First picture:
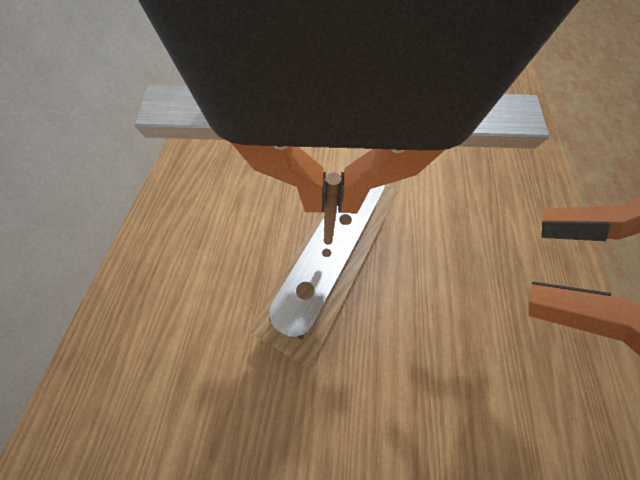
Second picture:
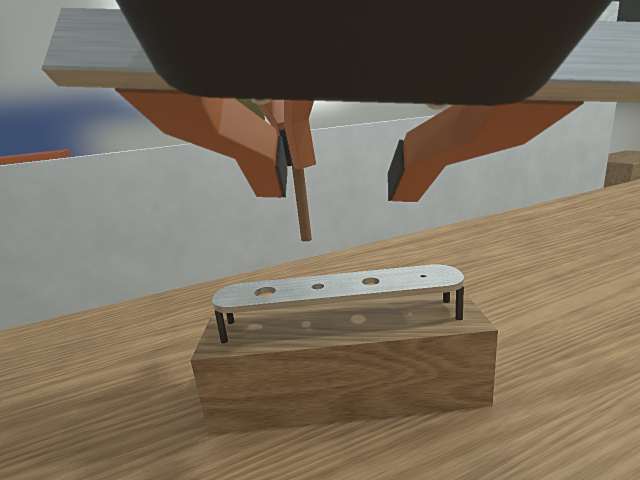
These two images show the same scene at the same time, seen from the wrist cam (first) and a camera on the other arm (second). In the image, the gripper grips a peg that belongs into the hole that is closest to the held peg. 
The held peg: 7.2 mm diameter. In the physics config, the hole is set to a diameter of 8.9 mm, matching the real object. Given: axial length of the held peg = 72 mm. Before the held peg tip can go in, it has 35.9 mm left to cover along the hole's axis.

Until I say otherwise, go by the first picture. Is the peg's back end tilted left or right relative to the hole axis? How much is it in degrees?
0°
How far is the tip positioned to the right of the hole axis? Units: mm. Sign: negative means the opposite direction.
0
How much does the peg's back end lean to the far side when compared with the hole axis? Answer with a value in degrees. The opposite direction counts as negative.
-1
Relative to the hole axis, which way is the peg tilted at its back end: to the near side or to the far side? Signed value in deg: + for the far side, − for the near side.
-1
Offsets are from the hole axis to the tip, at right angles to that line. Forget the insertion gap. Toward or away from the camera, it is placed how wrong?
Too much toward the camera
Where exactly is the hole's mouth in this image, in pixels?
(326, 252)
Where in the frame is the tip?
(328, 240)
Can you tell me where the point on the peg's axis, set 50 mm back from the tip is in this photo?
(331, 203)
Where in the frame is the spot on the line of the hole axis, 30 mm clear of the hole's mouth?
(327, 238)
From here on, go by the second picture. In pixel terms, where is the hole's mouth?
(317, 286)
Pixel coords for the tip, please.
(306, 239)
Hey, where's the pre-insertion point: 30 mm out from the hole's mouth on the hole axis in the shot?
(313, 246)
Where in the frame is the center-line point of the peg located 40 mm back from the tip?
(299, 180)
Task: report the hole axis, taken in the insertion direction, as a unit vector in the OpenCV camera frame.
[0.09, 0.94, 0.32]
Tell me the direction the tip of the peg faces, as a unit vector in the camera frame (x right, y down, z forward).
[0.10, 0.94, 0.34]
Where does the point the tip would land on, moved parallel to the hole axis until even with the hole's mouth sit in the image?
(311, 288)
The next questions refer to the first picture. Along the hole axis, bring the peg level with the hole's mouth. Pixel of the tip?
(326, 258)
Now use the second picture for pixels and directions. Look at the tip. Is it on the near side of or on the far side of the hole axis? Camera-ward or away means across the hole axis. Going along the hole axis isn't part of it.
Near side
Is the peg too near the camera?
Yes
